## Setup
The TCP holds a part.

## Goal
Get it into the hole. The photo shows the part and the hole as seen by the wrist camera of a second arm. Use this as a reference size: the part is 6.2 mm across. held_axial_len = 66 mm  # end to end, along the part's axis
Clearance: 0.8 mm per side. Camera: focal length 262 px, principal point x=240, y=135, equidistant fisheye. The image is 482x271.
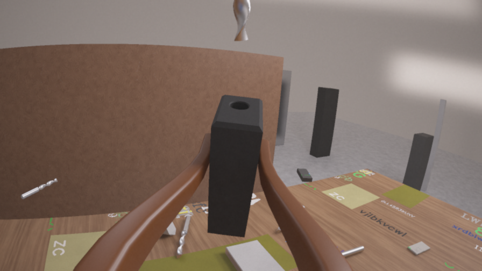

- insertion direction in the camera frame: [-0.10, 0.86, 0.51]
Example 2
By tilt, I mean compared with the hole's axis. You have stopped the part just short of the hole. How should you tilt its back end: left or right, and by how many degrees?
Right, 4.8°
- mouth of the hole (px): x=239, y=105
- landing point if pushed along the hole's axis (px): x=234, y=104
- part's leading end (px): x=241, y=39
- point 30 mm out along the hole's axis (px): x=247, y=30
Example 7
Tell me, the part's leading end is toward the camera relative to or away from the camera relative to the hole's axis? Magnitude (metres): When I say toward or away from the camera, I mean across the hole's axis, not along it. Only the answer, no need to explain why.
away, 0.0006 m
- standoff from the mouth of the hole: 0.0262 m
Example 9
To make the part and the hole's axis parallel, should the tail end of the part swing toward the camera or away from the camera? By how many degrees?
away, 3.9°
